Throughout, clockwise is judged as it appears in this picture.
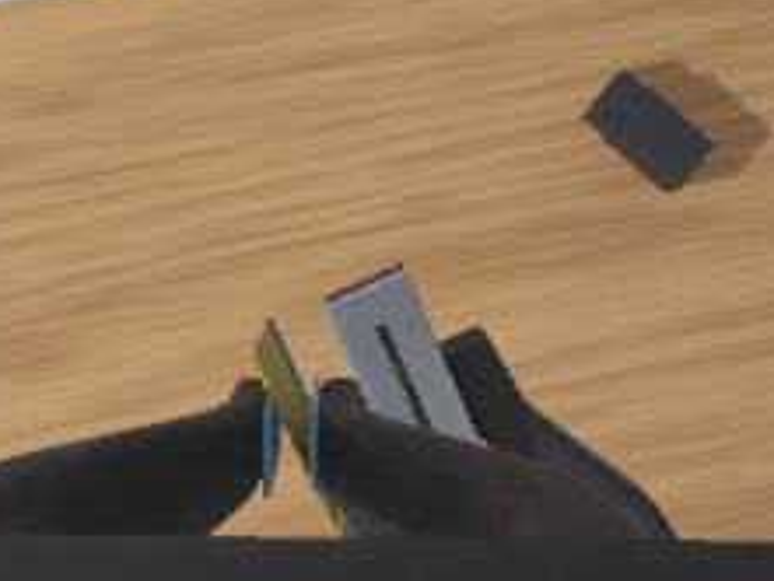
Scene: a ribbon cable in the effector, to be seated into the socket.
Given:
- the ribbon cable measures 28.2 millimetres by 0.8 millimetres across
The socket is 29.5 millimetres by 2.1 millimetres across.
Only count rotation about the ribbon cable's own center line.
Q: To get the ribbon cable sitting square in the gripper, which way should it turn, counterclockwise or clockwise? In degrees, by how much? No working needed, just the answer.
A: clockwise, 25°
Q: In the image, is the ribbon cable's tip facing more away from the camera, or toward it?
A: away
